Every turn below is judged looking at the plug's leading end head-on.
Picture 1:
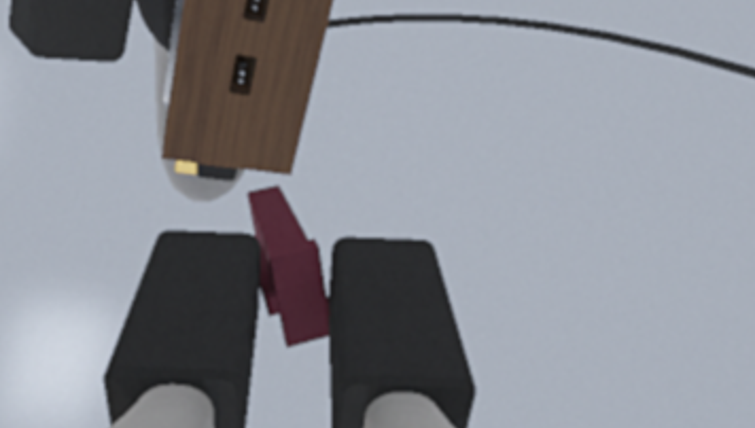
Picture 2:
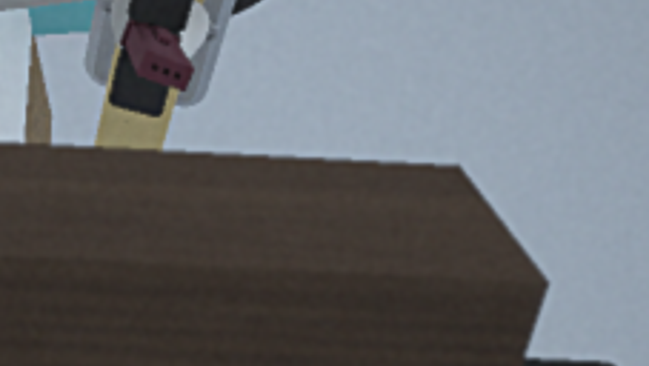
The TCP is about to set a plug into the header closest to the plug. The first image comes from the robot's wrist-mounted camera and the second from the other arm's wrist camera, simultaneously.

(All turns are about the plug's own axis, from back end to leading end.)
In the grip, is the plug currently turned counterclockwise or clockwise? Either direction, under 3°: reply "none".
Clockwise
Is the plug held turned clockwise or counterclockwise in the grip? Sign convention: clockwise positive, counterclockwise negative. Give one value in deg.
+11
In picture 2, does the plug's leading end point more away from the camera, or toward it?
Toward
